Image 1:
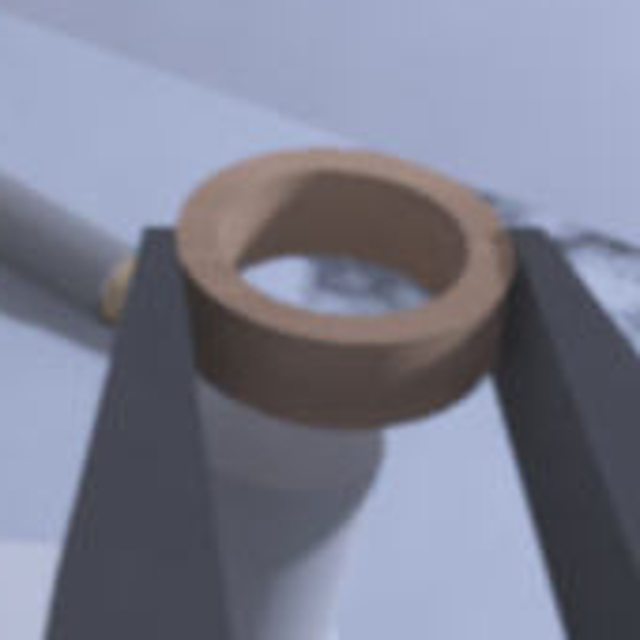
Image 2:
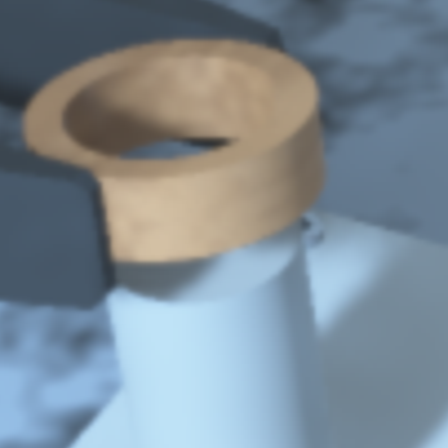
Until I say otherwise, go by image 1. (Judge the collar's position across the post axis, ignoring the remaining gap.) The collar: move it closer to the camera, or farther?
Closer
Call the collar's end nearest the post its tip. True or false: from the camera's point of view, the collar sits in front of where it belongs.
False
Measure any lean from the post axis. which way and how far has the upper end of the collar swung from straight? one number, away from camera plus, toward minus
-8°
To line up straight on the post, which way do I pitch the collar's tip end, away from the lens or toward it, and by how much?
Toward the lens, 8°
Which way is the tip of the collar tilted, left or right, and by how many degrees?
Right, 6 degrees
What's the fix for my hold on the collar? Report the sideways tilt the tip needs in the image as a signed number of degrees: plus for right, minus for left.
-6°
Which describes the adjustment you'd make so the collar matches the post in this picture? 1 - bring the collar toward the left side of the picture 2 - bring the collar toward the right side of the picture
1
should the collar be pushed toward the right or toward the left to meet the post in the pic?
toward the left
